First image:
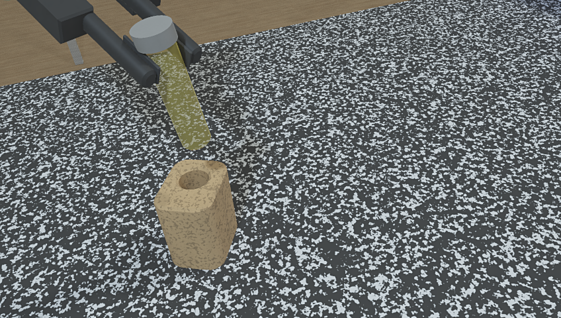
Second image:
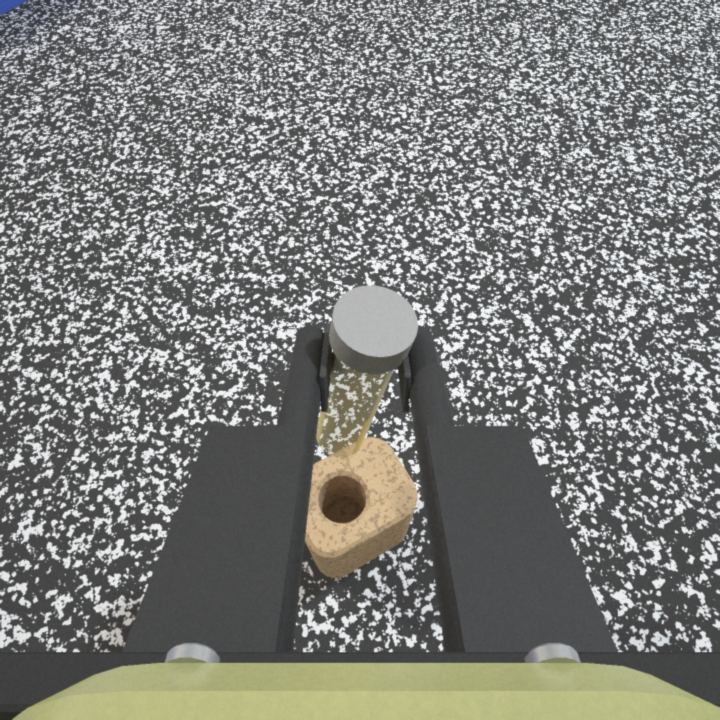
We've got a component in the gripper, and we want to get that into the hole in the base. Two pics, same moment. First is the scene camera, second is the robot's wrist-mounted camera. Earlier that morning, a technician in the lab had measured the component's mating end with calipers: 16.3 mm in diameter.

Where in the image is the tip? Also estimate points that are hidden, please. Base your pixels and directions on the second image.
x=339, y=435

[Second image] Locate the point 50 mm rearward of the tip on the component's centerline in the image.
x=362, y=362

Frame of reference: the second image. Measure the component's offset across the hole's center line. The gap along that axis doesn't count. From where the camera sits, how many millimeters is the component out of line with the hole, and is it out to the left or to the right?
1.3 mm, to the right

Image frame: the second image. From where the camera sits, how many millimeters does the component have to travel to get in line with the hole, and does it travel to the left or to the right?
1.3 mm, to the left

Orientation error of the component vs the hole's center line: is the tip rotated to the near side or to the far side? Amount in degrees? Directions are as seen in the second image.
Far side, 1.3°

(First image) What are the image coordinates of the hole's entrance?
x=193, y=177

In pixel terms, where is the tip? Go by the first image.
x=197, y=140

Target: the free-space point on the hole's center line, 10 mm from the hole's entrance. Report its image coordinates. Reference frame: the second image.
x=341, y=490

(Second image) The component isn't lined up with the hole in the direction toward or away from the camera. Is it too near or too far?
Too far

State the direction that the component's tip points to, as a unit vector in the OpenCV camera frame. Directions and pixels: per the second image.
[-0.15, 0.51, 0.85]

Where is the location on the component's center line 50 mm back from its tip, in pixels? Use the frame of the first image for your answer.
x=165, y=62

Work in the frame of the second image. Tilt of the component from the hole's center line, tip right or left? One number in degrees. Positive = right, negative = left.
-8.6

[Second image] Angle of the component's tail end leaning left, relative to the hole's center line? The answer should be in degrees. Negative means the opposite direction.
-8.6

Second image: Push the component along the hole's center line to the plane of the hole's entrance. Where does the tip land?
x=342, y=467

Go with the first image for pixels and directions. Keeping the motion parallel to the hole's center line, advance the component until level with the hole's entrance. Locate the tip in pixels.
x=206, y=185

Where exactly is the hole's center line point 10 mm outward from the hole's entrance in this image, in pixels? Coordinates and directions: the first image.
x=190, y=164

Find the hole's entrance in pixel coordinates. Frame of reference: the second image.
x=342, y=497

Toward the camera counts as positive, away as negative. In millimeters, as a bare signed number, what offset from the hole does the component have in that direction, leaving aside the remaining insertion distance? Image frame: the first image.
10.0

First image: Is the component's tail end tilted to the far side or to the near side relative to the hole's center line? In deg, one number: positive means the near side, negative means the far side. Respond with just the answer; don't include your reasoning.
4.6

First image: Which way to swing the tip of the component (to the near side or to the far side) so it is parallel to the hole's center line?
Near side
